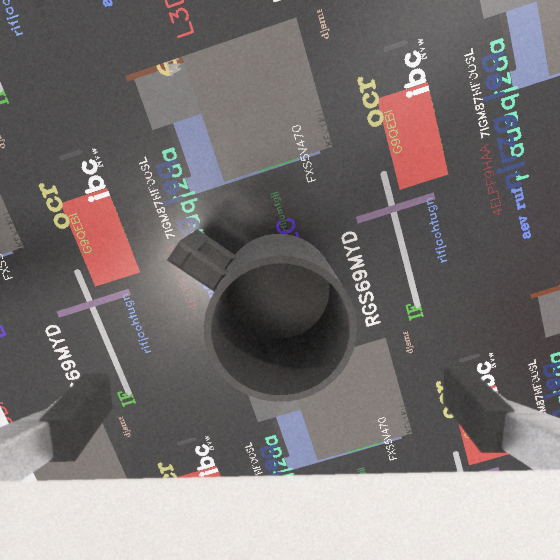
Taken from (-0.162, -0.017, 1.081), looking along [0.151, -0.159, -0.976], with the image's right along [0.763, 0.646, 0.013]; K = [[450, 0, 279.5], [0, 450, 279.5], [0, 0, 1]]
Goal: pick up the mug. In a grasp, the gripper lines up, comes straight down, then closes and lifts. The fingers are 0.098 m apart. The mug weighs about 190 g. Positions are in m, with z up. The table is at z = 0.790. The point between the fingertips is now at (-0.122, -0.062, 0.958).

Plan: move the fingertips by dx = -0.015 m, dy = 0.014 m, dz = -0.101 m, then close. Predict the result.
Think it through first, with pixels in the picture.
Open fingertips: (174, 262) and (368, 259)
Their height above the table: 0.068 m
Way in: a finger hits the mug at (170, 259).
Answer: A finger hits the mug on the way in.

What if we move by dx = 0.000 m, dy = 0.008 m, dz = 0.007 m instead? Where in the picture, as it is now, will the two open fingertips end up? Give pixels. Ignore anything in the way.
(118, 383) and (471, 377)

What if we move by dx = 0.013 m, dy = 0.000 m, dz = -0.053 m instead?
(181, 351) and (418, 346)

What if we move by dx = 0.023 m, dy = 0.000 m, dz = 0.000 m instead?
(174, 437) and (497, 430)
